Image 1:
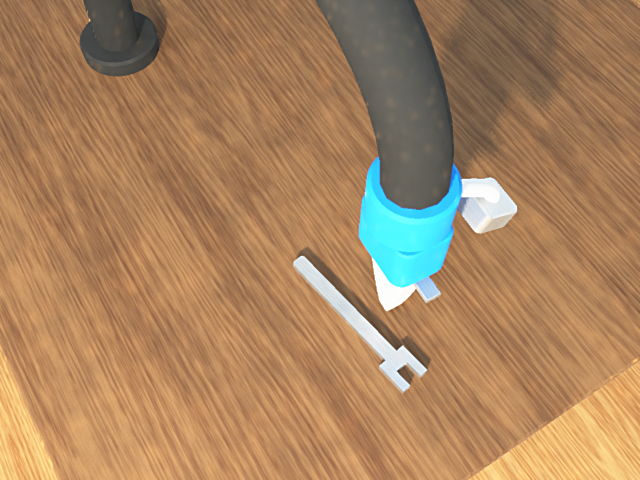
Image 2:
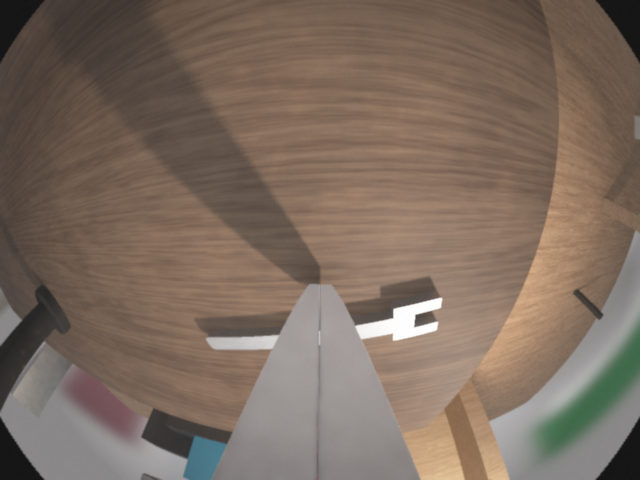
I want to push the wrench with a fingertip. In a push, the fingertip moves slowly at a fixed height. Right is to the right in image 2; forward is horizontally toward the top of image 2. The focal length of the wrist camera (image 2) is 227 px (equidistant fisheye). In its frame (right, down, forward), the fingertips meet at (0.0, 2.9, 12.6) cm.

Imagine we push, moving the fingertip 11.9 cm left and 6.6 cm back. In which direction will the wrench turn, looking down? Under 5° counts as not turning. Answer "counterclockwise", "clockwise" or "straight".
straight
